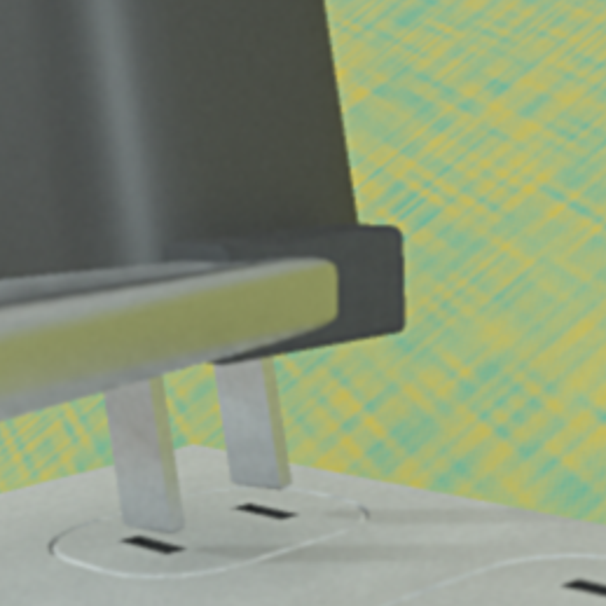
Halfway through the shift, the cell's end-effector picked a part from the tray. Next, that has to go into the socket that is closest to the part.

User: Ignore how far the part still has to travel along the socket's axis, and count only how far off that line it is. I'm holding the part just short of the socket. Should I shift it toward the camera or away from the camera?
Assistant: I should shift it away from the camera.
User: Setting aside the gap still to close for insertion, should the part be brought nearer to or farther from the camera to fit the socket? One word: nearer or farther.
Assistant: farther
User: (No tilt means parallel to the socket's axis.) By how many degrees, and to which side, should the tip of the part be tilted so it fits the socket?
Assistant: 4° to the left
